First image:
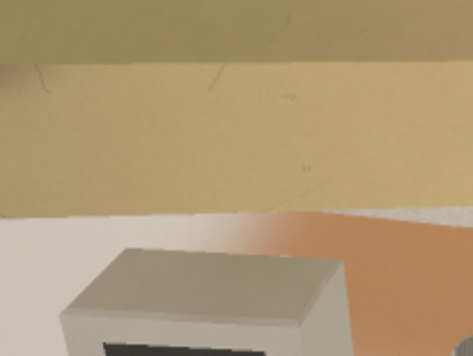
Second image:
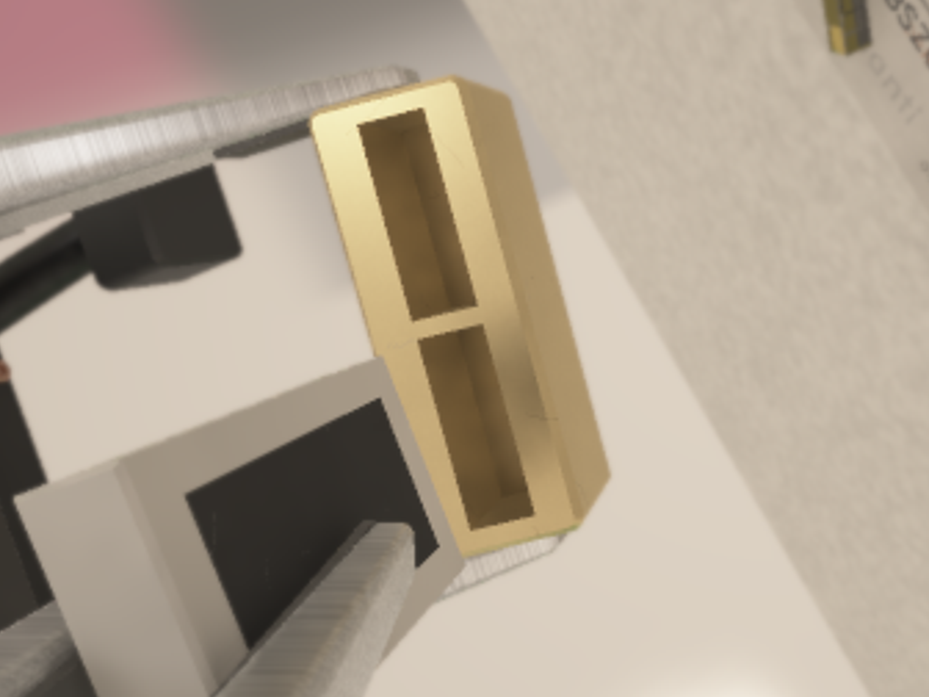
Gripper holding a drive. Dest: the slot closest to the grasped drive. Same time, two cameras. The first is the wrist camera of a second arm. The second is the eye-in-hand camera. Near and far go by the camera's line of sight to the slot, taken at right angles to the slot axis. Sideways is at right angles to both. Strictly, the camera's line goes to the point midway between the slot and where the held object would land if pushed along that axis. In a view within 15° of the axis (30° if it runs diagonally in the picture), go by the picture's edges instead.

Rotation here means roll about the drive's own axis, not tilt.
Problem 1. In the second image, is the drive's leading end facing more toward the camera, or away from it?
Away
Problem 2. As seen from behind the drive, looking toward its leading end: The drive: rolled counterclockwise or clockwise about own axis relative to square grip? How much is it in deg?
Counterclockwise, 21.4°
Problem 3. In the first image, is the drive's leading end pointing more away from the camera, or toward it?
Toward
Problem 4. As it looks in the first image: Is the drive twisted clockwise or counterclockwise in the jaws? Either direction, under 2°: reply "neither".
Clockwise
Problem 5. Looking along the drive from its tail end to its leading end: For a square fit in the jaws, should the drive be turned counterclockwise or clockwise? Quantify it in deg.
Clockwise, 21.4°
